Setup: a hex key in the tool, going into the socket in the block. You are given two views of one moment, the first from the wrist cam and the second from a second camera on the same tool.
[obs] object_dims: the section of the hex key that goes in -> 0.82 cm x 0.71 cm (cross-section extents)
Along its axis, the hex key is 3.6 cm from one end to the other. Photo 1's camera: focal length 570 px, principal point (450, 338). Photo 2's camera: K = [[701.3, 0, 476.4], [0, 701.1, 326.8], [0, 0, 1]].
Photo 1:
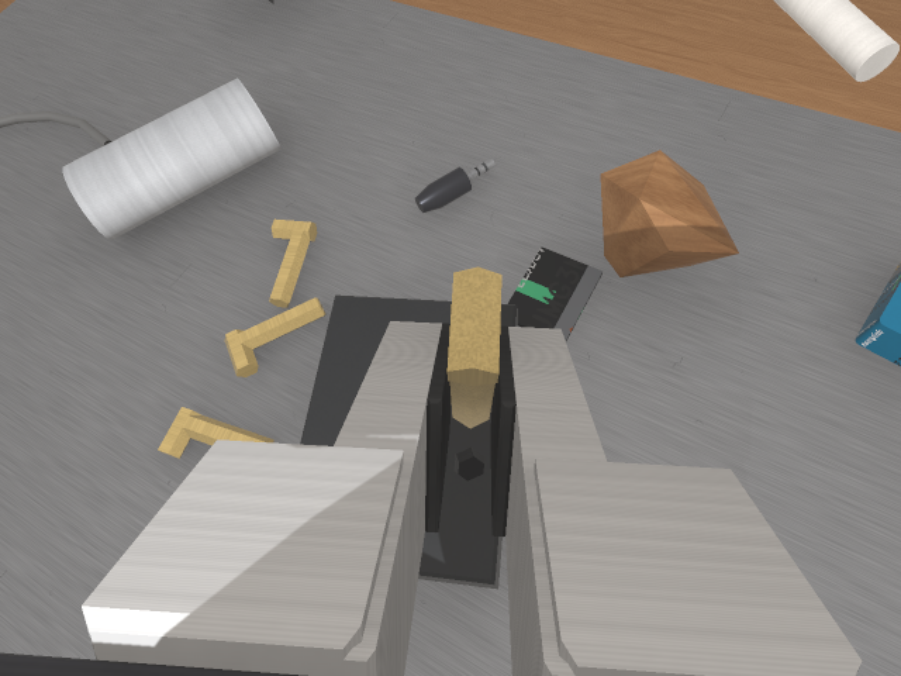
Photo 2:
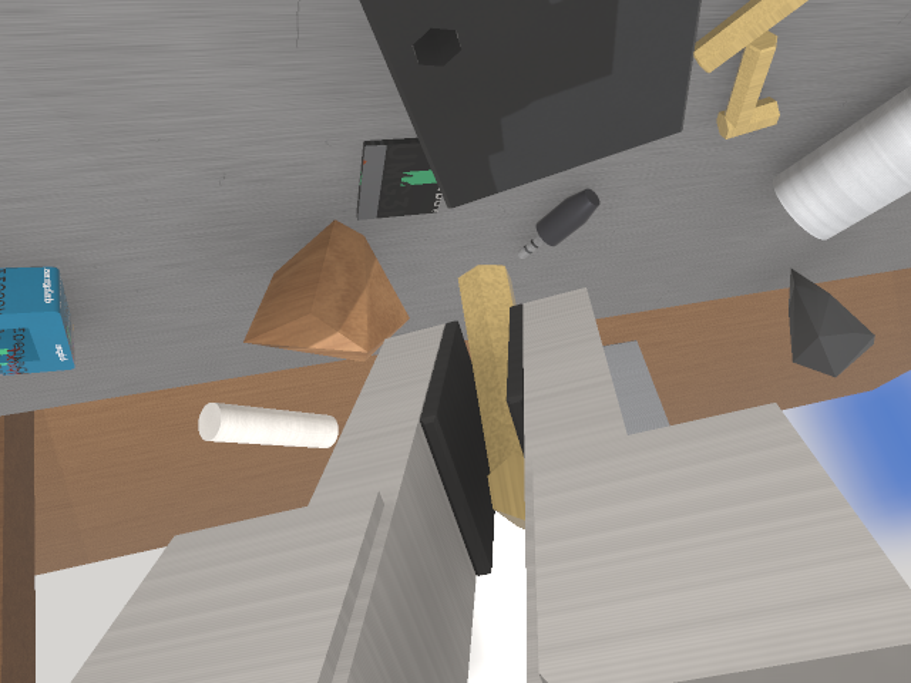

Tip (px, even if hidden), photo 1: (471, 408)
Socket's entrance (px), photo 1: (469, 464)
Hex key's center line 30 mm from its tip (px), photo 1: (473, 355)
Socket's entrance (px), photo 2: (437, 47)
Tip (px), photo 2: (484, 275)
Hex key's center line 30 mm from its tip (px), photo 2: (521, 475)
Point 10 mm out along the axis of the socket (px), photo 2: (451, 92)
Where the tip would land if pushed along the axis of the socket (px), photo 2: (418, 58)
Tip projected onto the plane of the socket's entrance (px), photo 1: (483, 461)

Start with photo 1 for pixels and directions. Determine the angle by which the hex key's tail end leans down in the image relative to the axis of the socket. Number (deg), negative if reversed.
4

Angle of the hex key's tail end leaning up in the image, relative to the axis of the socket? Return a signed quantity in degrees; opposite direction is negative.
-4

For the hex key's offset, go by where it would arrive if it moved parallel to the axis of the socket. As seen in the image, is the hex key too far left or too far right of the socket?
Too far right

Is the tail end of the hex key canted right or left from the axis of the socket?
Right

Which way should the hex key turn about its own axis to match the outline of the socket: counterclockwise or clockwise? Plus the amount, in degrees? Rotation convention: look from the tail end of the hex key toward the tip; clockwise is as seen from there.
Clockwise, 3°

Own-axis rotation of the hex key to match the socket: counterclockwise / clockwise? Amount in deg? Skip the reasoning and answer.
Clockwise, 3°

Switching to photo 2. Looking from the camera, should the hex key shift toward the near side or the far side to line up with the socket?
Near side

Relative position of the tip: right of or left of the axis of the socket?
Left

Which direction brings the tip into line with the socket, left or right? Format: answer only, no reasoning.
Right
